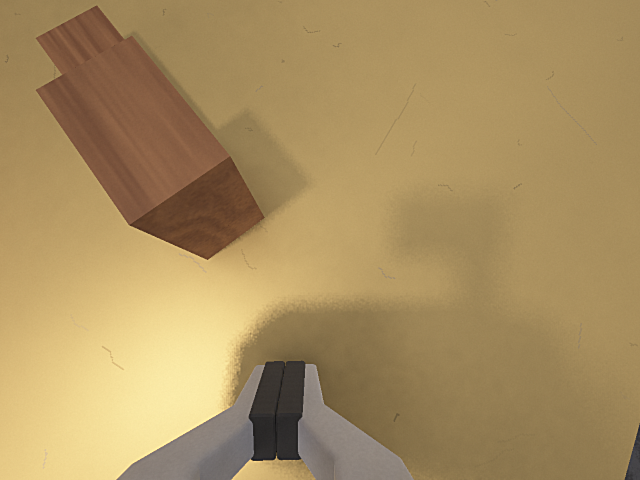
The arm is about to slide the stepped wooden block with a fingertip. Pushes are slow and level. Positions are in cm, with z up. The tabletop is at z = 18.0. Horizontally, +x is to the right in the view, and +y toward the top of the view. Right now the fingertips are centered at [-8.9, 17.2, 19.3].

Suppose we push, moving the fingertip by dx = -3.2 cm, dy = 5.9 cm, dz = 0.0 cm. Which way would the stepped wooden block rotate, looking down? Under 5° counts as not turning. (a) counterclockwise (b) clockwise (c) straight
c
